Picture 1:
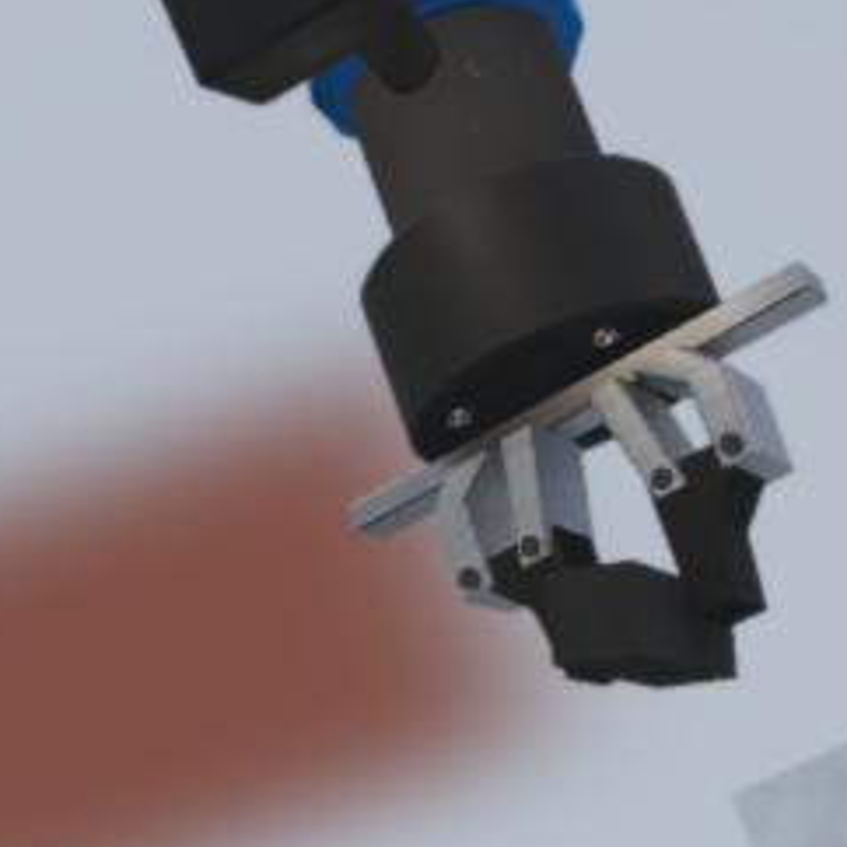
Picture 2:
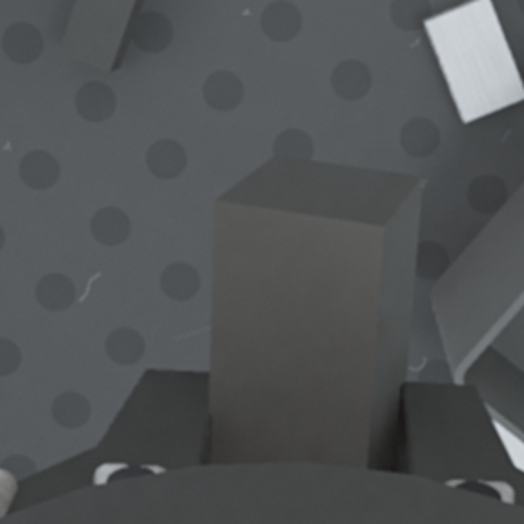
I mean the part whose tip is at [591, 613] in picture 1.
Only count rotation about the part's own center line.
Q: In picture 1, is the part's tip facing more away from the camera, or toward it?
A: Toward
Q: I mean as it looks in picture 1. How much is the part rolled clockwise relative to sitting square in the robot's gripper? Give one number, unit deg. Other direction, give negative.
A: 17
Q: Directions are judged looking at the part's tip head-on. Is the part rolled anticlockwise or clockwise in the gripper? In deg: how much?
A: 17 degrees clockwise
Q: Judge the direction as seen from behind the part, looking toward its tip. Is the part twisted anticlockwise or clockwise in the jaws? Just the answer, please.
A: Anticlockwise
